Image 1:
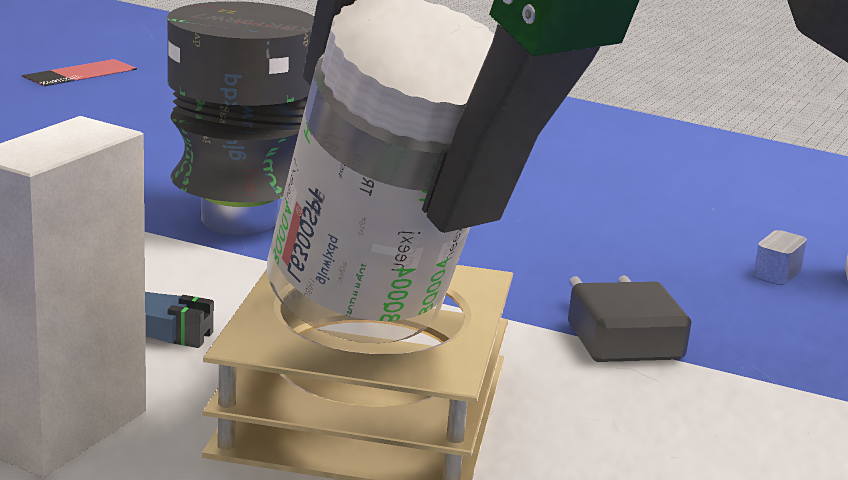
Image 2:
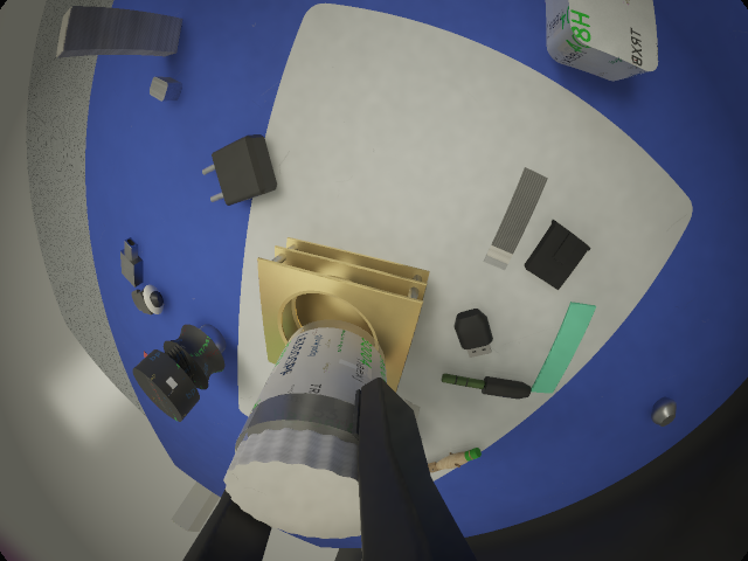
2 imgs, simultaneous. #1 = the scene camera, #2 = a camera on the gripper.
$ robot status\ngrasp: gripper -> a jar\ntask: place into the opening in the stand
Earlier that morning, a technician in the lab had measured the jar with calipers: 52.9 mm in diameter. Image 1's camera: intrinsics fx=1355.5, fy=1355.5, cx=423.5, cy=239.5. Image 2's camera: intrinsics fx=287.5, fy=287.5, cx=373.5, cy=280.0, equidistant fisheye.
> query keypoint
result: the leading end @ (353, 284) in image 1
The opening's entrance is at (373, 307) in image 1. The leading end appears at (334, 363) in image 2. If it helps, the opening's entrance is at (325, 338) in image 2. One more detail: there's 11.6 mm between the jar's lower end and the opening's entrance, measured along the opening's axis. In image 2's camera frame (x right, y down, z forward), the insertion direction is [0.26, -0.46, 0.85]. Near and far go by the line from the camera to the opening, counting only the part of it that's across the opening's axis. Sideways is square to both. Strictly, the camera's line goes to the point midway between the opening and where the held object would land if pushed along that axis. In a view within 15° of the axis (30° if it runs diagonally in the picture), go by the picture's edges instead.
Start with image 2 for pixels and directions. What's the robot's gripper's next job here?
Swing the jar's tail end 7.9 degrees left and 17.1 degrees to the far side, pivoting on its leading end. Move the jar 11.1 mm left. Then slide it straight in.
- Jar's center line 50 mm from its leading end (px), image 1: (395, 149)
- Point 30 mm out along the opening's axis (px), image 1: (378, 216)
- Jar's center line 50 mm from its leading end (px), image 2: (319, 434)
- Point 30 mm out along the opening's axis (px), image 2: (300, 376)
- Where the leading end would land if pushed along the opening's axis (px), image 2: (342, 349)
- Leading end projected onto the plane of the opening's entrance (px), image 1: (351, 320)

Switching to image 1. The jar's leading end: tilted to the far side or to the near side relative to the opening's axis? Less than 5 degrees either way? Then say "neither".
Far side

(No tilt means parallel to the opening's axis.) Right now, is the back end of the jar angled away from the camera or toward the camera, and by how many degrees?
Toward the camera, 15.6 degrees

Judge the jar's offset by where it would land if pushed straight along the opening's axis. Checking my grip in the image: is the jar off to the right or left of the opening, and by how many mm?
Left, 6.1 mm
